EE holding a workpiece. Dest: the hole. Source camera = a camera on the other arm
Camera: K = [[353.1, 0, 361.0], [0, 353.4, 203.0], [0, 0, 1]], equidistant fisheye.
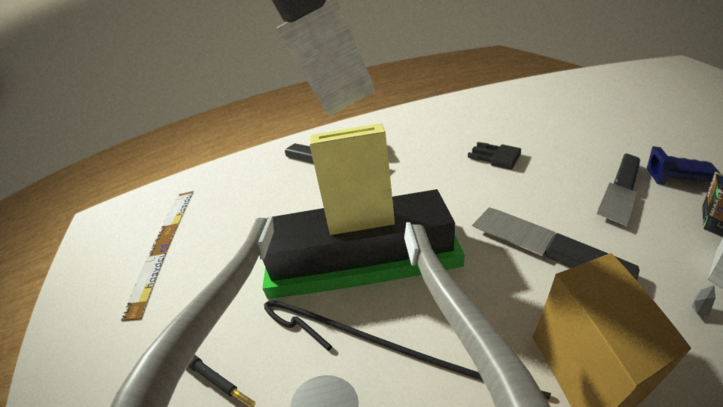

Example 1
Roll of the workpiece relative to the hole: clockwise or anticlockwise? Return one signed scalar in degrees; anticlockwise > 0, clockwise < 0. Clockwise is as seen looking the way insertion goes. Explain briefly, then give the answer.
Across its leading end, its midline runs from [329, 116] to [375, 91]
Matched to the hole, that would run from [328, 113] to [376, 93]
So it's rolled about 11° anticlockwise
So: 11
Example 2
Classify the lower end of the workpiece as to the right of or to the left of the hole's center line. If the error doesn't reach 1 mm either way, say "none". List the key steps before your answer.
Leading end at [352, 103], hole at [346, 133]
Gap along the axis ≈ 15.8 mm
Pushed straight in, it lands at [356, 131]
Its miss has a component of 9.8 px to the right
Scale that way ≈ 1.89 px/mm
Offset = 9.8 / 1.89 = 5.2 mm
So: Right
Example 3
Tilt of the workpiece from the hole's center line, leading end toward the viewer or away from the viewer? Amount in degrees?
Away, 21°
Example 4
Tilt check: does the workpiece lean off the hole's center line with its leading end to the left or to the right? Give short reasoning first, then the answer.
Leading end at [352, 103]
50 mm back along its center line: [311, 23]
If it were straight, that would be at [337, 7]
The difference has a component of 27.1 px to the left
At about 2.24 px/mm, that's 27.1 / 2.24 = 12.1 mm
Its top leans asin(12.1 / 50) = 14° that way, so its leading end points to the right
So: Right
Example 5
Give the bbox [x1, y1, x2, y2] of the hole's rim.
[318, 127, 375, 139]
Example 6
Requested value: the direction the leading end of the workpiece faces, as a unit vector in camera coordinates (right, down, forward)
[0.33, 0.51, 0.80]
